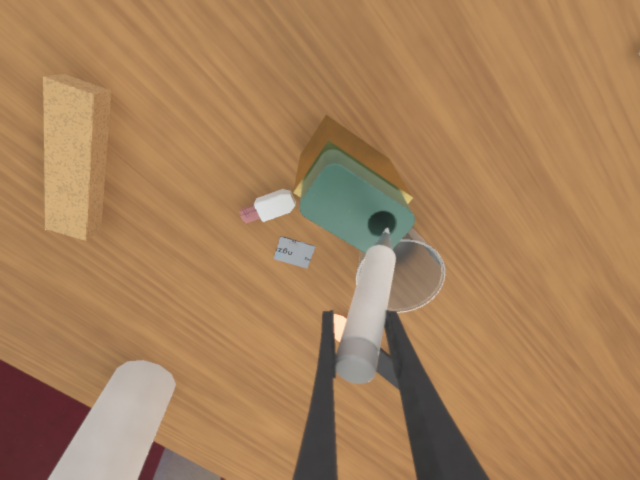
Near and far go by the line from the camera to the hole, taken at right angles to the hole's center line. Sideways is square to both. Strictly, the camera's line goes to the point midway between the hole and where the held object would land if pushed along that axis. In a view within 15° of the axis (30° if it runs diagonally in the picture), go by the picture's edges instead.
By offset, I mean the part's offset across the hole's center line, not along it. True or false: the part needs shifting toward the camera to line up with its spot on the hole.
True
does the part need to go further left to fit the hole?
yes
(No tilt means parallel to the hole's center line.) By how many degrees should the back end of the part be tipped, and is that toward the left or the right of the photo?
17°, toward the right.
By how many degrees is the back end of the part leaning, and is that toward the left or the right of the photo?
17°, toward the left.
